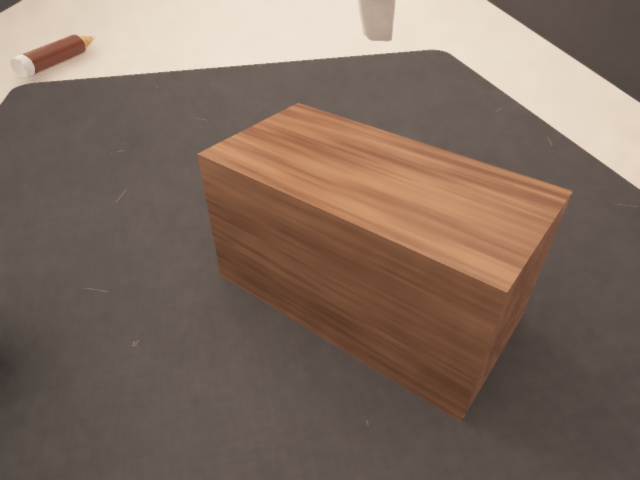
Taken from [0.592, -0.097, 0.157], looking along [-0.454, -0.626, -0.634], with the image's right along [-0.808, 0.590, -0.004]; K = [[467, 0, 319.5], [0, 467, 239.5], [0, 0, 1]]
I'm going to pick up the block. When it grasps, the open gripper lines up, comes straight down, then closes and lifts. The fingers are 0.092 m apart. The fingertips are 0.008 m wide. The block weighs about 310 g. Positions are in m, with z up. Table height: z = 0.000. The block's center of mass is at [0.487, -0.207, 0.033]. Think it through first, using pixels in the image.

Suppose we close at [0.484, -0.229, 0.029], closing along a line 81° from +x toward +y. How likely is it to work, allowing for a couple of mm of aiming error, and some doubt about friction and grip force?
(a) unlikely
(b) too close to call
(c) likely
Open fingertips: [299, 172] and [399, 282]
Their height above the table: 0.029 m
Way in: a finger hits the block at [298, 103].
Answer: a
